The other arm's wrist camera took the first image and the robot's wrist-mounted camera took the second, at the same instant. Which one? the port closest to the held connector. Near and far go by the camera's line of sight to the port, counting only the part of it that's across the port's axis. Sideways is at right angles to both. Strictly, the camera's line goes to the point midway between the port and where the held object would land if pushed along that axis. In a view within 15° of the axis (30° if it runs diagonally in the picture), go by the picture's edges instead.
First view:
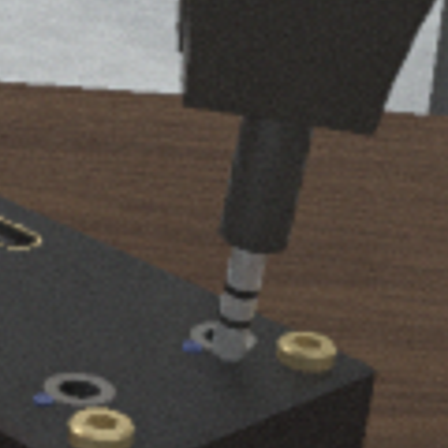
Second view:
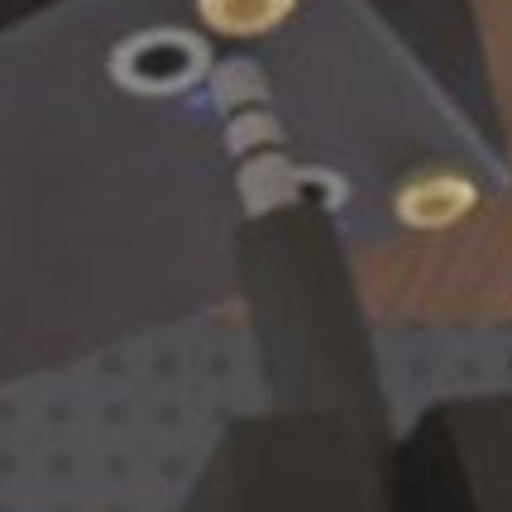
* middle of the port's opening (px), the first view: (222, 337)
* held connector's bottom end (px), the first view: (226, 355)
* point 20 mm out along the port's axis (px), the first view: (244, 157)
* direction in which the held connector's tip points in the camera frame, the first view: [-0.06, 0.85, 0.52]
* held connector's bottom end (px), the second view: (232, 69)
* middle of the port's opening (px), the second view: (161, 62)
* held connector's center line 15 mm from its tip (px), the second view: (287, 248)
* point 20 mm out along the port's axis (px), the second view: (188, 319)
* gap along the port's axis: 0.3 mm
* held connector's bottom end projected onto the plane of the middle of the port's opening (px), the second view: (231, 65)
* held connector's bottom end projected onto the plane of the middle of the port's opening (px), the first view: (226, 358)

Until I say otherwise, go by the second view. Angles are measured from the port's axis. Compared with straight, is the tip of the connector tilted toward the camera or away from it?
The tip is tilted 2° away from the camera.

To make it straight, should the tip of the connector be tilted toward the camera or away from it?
The tip should be tilted 2° toward the camera.

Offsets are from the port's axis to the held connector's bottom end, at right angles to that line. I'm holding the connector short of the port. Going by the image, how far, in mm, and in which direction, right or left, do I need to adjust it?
4.8 mm, left

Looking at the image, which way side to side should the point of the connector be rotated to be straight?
Right
